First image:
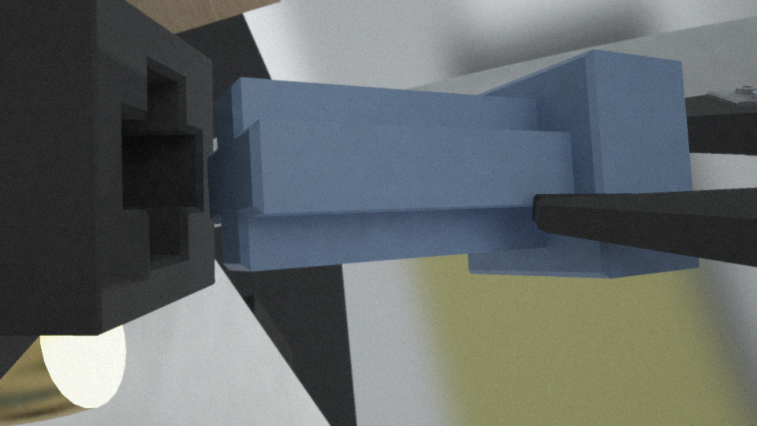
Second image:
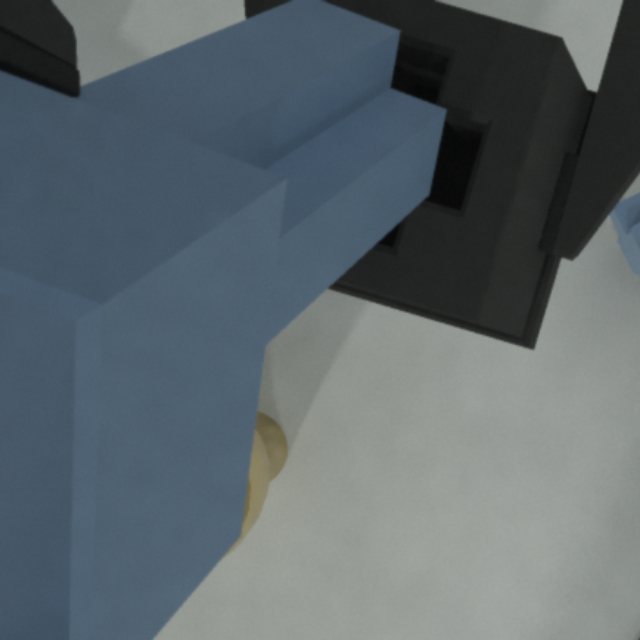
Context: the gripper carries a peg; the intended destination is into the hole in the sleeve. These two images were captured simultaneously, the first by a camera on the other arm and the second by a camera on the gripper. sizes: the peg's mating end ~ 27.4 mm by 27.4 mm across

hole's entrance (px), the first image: (169, 166)
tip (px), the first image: (227, 178)
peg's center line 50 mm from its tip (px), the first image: (492, 177)
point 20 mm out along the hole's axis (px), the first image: (301, 165)
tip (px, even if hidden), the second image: (341, 113)
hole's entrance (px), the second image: (376, 138)
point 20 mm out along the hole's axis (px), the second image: (322, 99)
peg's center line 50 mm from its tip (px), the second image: (104, 264)
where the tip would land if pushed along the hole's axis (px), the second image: (364, 129)
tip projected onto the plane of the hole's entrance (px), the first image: (167, 179)

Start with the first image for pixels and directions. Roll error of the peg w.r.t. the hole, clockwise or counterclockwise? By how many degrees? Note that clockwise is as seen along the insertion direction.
clockwise, 4.8°

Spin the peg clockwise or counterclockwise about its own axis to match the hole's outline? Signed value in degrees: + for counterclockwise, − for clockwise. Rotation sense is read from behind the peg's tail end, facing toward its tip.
4.8

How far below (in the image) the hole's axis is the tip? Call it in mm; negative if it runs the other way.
1.9

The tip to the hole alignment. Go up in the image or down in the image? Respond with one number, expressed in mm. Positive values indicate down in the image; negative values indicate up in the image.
-1.9

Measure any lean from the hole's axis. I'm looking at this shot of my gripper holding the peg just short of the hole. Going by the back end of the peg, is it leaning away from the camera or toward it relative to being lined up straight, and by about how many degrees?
Away from the camera, 31.2°

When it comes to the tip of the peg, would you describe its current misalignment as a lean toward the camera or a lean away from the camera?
Toward

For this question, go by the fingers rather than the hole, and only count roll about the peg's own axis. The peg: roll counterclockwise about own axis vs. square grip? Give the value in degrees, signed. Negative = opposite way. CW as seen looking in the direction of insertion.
-26.4

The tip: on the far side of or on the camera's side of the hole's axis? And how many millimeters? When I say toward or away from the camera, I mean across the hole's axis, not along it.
camera's side, 0.8 mm

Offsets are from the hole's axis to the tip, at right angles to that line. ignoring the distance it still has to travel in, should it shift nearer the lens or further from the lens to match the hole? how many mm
further from the lens, 0.8 mm

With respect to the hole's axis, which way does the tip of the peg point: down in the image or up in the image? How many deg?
up, 0.4°
